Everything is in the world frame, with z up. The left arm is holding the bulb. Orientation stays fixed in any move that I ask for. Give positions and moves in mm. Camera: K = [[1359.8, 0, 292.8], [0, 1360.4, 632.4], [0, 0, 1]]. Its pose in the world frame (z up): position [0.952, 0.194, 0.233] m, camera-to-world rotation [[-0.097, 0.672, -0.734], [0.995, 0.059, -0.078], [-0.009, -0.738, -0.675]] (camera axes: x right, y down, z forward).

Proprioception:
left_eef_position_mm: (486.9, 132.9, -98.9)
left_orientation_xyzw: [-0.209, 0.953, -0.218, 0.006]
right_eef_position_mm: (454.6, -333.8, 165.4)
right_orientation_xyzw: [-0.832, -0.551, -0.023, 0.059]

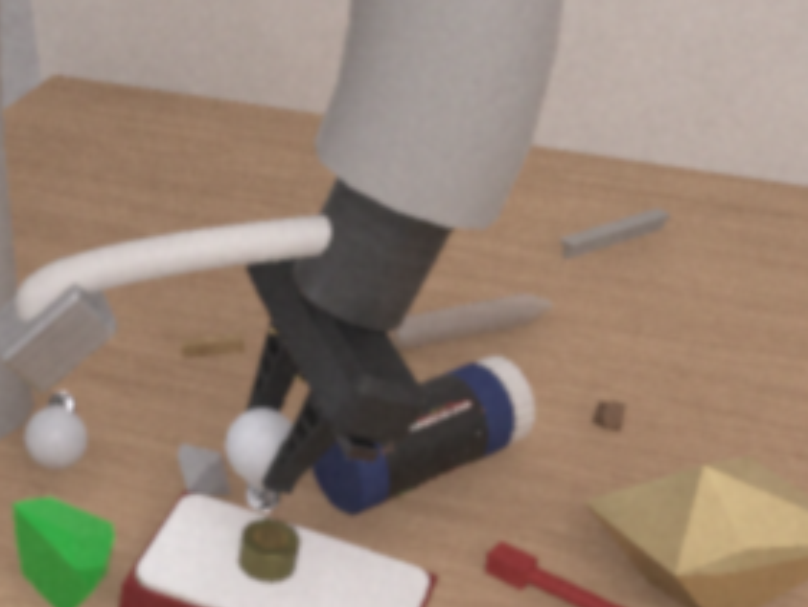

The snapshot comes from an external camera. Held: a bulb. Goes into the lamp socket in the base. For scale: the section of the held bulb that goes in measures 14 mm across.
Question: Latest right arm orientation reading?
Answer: [-0.832, -0.551, -0.023, 0.059]
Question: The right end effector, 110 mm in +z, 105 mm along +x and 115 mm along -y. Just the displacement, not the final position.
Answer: (105.0, -115.0, 110.0)
